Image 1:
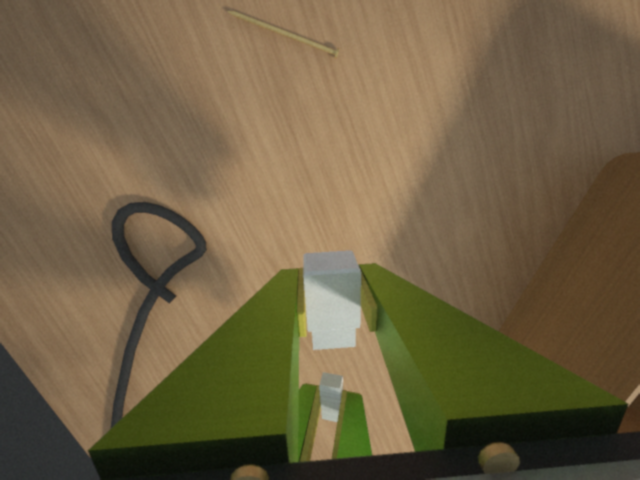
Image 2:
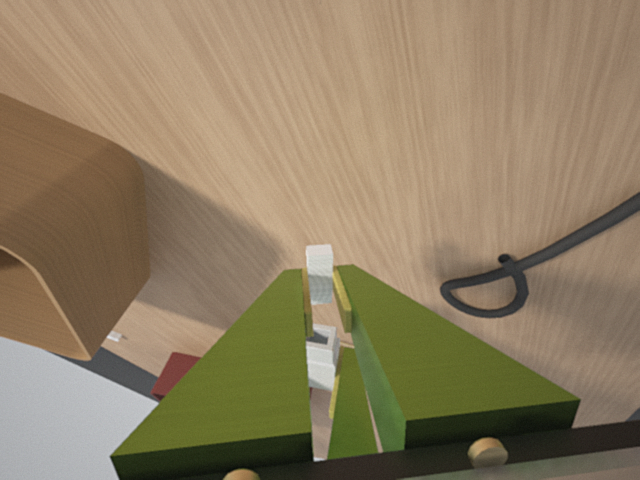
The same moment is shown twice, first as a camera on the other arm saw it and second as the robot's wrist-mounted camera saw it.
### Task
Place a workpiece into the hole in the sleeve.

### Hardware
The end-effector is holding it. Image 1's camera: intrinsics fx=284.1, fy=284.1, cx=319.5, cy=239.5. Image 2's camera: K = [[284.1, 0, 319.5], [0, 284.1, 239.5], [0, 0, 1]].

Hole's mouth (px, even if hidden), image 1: (332, 336)
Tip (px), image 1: (331, 380)
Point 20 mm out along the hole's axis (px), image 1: (333, 372)
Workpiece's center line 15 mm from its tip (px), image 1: (332, 401)
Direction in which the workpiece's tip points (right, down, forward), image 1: [-0.05, -0.89, -0.45]
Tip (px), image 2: (320, 298)
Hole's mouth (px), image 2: (317, 335)
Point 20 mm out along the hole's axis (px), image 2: (317, 308)
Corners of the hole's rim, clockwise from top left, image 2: (309, 327), (330, 330), (327, 344), (305, 340)
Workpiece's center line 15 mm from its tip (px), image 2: (319, 270)
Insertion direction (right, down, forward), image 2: [0.02, 0.80, 0.60]
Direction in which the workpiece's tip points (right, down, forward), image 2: [0.01, 0.84, 0.54]
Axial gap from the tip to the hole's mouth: 26 mm
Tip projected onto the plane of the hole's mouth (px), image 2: (320, 334)
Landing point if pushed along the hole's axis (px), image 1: (329, 335)
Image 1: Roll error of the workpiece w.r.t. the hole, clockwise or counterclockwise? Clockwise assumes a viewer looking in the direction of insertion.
Counterclockwise
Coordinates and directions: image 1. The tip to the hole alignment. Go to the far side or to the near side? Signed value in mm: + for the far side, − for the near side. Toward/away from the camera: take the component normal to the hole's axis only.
-1
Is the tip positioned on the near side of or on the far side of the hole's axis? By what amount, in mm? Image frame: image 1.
Far side, 1 mm
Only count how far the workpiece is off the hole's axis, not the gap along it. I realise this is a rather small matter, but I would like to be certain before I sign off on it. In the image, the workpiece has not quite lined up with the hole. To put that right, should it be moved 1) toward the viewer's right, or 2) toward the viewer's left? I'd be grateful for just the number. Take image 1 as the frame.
1
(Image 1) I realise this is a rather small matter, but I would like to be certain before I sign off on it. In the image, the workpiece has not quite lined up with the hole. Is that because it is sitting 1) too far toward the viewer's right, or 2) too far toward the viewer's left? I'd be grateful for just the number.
2
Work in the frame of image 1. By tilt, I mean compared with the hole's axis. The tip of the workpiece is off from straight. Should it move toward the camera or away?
away
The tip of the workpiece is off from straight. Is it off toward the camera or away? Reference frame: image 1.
toward
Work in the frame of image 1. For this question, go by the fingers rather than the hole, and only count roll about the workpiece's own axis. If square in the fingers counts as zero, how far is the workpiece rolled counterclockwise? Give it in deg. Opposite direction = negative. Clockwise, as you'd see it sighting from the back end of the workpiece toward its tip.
0
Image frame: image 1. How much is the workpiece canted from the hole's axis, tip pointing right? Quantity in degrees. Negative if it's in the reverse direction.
0
